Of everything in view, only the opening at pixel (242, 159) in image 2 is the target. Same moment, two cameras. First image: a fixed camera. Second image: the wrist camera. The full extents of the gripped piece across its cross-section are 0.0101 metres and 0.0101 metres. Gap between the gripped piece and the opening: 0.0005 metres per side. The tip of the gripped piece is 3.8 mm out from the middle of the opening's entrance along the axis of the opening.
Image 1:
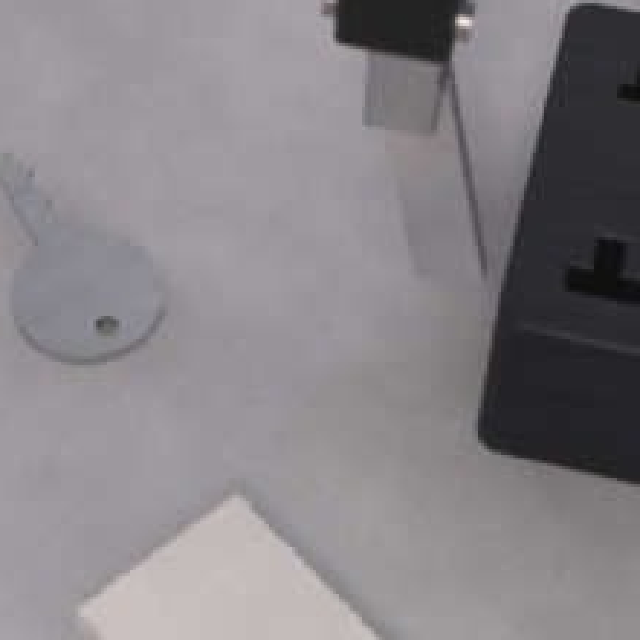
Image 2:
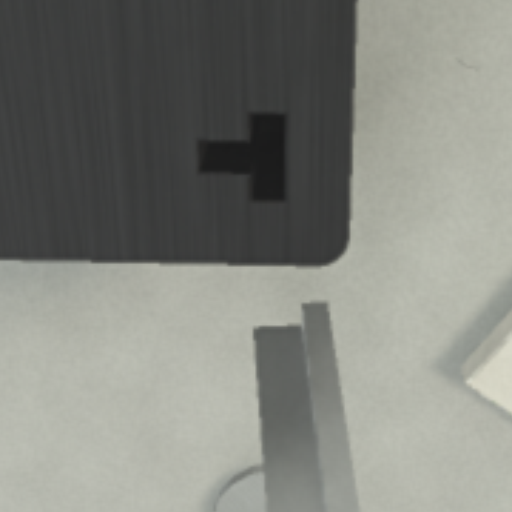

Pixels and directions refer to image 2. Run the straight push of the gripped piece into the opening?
No. Tilt the gripped piece's back end 7° to the left and 9° toward the viewer, pivoting on its tip. Shift the gripped piece 9.0 mm to the left and 21.4 mm toward the viewer. Then slide it straight in.
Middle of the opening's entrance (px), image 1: (607, 266)
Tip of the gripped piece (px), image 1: (455, 252)
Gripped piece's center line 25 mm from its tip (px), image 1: (436, 155)
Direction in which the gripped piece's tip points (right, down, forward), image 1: [0.18, 0.54, 0.82]
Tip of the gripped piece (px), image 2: (290, 333)
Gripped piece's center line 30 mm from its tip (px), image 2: (307, 488)
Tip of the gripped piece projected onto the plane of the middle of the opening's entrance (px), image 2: (291, 320)
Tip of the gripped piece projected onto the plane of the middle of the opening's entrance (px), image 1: (453, 267)
